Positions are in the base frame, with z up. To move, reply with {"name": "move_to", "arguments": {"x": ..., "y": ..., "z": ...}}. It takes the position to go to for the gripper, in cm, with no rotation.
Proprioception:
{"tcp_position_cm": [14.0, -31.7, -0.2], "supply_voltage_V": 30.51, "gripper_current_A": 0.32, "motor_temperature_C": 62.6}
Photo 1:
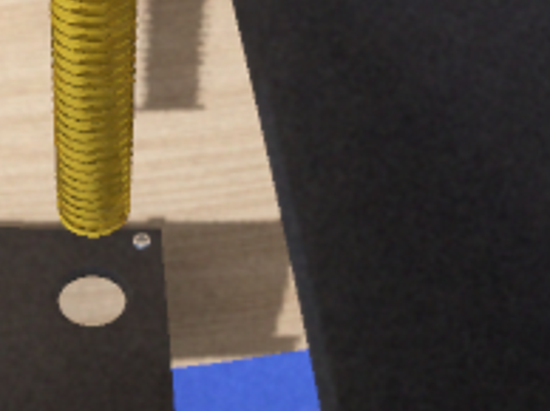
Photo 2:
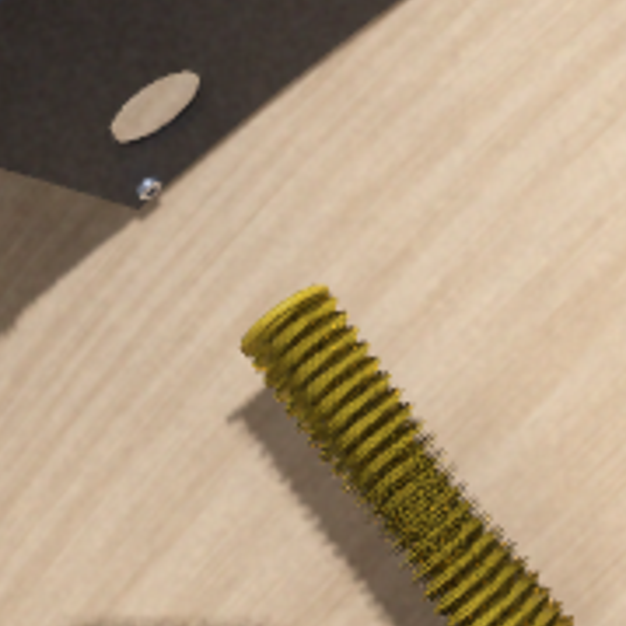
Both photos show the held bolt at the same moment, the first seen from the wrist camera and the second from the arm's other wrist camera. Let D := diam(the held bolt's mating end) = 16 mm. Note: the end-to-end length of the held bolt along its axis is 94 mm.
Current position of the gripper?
[14.0, -31.7, -0.2]
